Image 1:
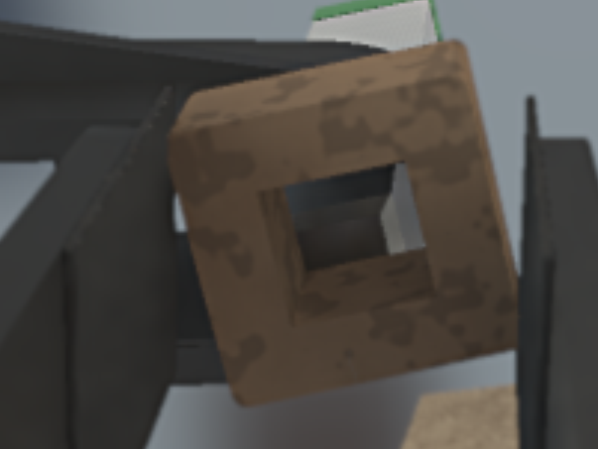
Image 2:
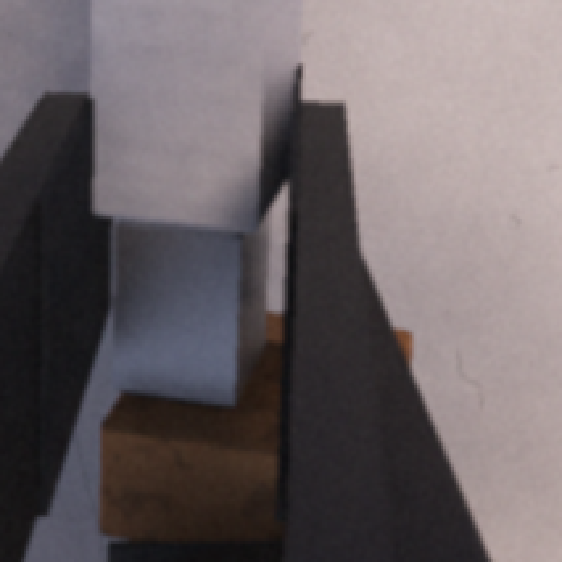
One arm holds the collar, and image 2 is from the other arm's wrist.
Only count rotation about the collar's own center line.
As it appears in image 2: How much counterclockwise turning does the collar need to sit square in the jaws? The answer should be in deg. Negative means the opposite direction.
13.9
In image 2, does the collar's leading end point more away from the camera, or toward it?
Toward
